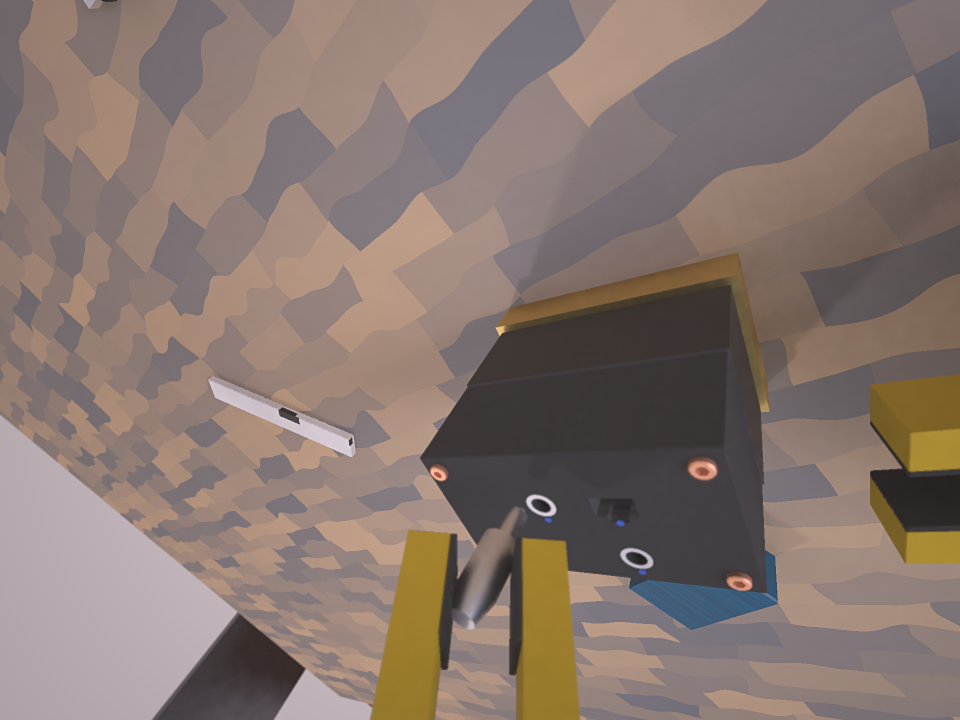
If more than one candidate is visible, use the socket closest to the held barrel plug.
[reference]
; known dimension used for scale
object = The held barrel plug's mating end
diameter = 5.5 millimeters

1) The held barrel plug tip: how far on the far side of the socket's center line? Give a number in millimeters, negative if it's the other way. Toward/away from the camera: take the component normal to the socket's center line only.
-5
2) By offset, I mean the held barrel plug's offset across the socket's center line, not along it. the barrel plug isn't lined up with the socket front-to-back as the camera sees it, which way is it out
forward, toward the camera
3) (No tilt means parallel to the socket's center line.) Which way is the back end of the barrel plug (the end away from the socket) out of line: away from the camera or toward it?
Toward it
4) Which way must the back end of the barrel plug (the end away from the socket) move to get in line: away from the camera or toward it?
Away from the camera
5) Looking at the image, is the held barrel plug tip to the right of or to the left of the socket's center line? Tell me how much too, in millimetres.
5 mm left
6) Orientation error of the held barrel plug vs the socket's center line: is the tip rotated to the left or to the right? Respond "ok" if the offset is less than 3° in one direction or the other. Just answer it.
Right
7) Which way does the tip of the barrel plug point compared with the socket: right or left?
Right
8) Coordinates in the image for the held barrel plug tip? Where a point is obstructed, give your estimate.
(519, 511)
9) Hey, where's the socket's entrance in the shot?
(541, 505)
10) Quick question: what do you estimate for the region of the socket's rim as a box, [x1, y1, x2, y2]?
[531, 498, 551, 512]
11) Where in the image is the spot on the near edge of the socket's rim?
(543, 499)
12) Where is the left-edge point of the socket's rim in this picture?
(531, 501)
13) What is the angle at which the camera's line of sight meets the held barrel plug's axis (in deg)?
55
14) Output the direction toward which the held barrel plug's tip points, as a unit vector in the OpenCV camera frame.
[0.46, -0.51, 0.72]
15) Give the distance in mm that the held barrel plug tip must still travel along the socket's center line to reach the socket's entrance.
8 mm
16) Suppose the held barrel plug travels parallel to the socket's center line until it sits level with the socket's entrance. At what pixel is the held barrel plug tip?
(528, 488)
